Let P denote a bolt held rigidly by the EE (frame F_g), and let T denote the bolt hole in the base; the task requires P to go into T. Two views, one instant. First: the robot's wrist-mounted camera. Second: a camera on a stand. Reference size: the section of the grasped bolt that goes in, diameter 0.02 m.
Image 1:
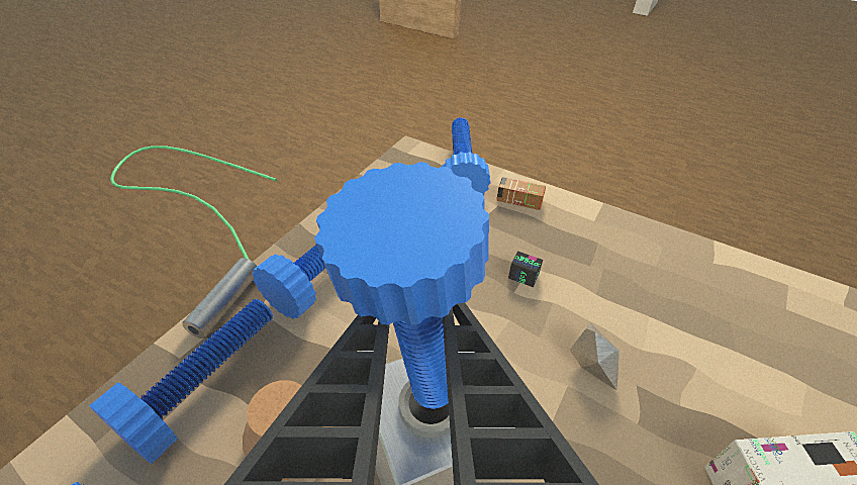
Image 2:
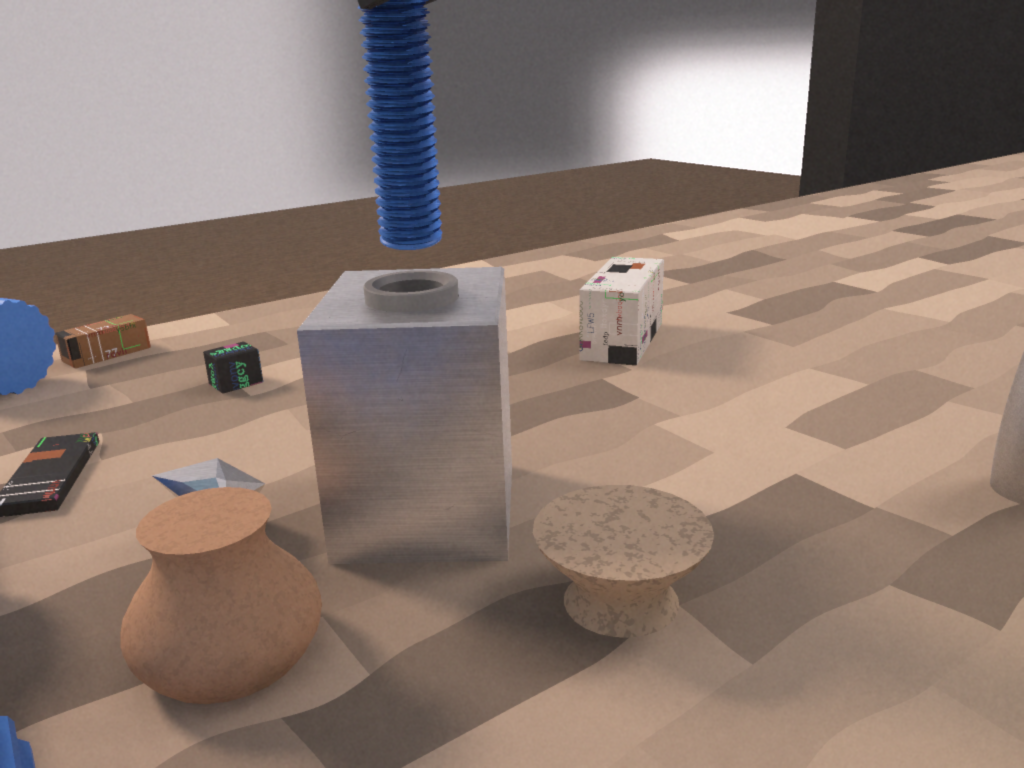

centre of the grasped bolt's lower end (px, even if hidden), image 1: (433, 387)
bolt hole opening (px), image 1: (430, 400)
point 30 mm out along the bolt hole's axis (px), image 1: (432, 366)
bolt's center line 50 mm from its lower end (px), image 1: (422, 329)
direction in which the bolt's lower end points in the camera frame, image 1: [0.09, 0.66, 0.74]
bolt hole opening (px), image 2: (410, 281)
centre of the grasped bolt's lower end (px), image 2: (411, 239)
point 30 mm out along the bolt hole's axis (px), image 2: (403, 186)
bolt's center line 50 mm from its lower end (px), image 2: (398, 72)
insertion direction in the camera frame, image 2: [0.03, 0.93, 0.37]
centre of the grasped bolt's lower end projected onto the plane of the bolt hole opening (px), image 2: (414, 281)
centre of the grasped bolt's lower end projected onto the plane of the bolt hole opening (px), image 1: (432, 402)
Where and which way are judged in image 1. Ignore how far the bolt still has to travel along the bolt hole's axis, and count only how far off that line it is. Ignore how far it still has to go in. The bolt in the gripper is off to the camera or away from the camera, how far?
To the camera, 1 mm.
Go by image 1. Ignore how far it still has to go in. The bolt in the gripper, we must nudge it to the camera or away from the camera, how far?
Away from the camera, 1 mm.
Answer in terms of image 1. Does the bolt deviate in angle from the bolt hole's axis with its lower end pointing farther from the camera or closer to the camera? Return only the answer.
farther
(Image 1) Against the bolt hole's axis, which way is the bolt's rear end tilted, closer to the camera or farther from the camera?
closer
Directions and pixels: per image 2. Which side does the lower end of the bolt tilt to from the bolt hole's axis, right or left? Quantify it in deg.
0 degrees
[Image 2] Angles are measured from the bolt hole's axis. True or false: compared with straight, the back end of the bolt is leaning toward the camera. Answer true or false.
true
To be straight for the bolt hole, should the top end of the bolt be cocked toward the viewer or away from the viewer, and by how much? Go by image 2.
Away from the viewer, 8°
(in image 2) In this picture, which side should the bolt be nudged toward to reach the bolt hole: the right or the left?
It should be nudged toward the left.
